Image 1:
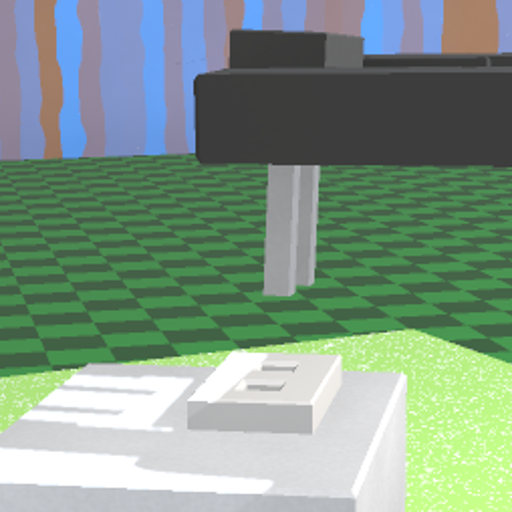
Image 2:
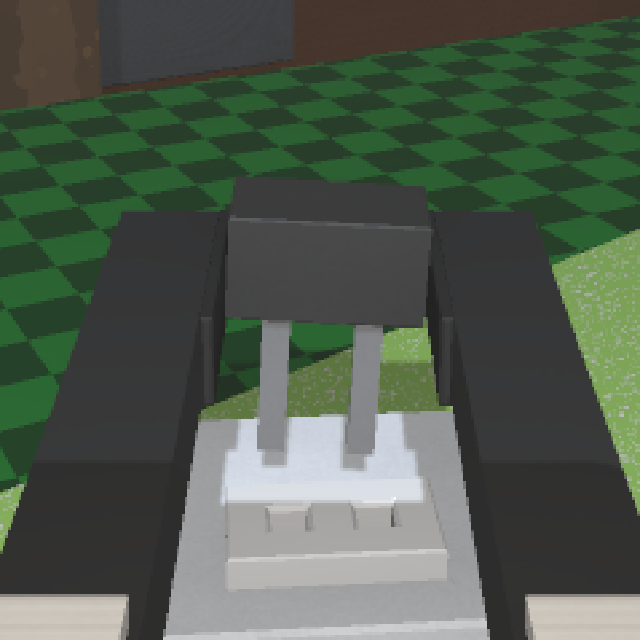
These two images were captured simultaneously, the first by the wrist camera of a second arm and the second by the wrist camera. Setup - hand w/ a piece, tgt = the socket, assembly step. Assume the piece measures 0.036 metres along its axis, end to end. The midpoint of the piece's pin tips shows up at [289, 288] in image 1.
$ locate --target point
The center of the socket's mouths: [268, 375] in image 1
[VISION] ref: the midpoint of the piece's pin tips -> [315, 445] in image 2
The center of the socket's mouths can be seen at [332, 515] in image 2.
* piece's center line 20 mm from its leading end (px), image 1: [295, 147]
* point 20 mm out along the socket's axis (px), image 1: [266, 240]
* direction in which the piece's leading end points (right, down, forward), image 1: [-0.04, 0.98, 0.21]
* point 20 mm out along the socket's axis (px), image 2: [332, 386]
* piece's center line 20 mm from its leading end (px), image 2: [323, 311]
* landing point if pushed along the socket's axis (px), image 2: [315, 532]
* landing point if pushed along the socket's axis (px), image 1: [290, 380]

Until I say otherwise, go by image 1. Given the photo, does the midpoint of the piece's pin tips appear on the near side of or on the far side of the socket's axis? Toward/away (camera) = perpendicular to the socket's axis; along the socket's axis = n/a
near side

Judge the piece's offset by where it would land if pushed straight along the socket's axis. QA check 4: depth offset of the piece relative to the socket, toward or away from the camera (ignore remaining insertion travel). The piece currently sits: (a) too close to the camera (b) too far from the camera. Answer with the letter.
a

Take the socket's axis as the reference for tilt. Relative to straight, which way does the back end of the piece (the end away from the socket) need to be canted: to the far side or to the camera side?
Camera side

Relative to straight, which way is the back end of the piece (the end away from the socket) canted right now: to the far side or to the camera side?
Far side

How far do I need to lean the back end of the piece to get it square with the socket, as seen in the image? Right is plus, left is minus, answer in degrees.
-3°

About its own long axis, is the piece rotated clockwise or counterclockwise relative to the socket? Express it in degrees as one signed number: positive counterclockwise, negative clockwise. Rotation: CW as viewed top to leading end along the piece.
-4

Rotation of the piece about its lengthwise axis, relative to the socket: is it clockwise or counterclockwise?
clockwise
